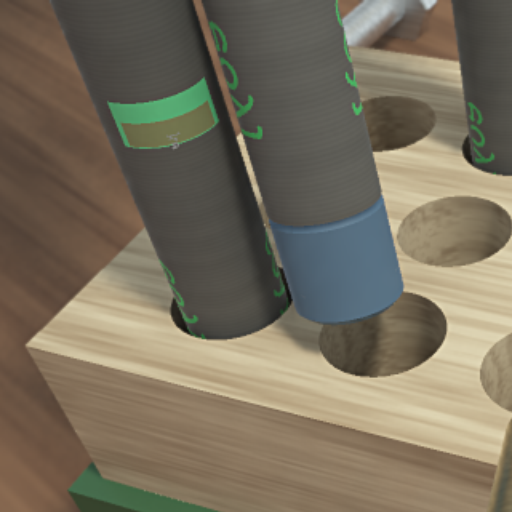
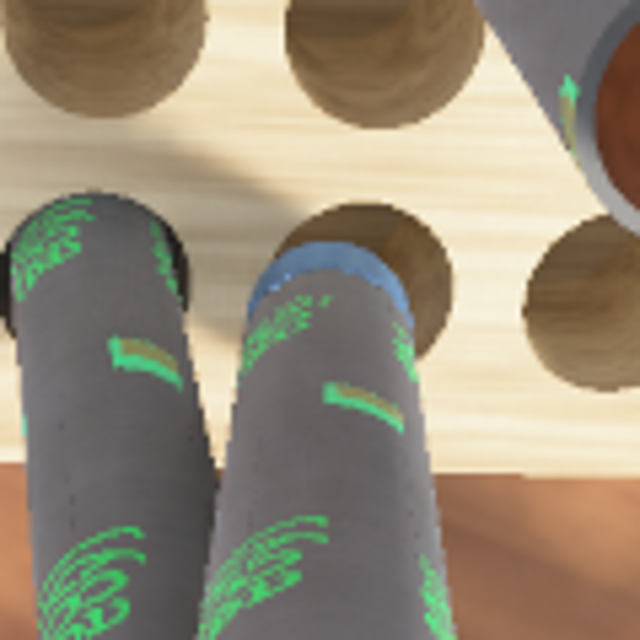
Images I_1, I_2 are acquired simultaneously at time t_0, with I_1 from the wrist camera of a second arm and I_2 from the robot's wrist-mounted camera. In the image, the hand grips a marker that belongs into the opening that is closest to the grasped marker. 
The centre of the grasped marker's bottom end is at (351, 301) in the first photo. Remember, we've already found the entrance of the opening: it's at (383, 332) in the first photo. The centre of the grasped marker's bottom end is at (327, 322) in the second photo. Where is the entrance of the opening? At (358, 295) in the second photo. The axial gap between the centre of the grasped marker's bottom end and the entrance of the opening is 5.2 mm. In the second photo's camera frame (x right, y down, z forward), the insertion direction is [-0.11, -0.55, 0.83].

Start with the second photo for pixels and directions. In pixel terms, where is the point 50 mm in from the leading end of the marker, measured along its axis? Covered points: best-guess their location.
(327, 460)

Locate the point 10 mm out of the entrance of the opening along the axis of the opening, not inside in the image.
(374, 337)

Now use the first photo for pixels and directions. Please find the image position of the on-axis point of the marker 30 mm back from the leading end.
(292, 81)

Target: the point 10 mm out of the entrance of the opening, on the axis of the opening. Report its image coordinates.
(369, 276)

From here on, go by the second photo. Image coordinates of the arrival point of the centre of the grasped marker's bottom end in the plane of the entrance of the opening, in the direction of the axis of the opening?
(320, 300)

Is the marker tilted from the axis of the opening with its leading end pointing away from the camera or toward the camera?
Away

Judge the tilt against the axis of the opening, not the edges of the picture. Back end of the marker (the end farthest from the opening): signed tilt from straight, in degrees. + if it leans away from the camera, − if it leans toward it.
-13°

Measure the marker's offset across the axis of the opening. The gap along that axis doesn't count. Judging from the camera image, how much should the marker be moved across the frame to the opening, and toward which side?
4 mm toward the right

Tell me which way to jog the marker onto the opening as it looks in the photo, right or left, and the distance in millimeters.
Right, 4 millimeters

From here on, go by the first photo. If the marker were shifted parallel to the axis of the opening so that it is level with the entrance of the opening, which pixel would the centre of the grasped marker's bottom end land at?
(358, 330)

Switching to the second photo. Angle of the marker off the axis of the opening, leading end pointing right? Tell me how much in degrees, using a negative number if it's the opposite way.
4
